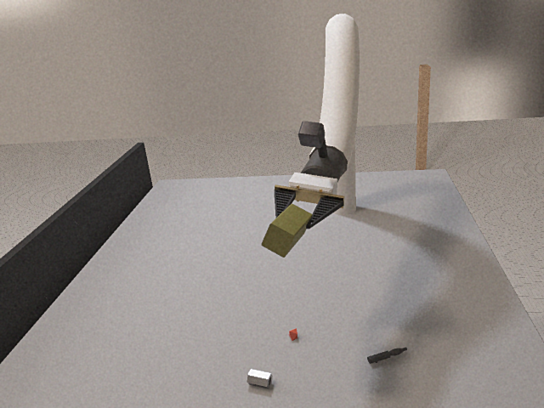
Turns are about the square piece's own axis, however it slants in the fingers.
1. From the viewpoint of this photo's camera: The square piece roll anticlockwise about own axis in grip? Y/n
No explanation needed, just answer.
no

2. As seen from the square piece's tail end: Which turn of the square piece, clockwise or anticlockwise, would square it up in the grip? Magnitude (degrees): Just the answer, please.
clockwise, 19 deg
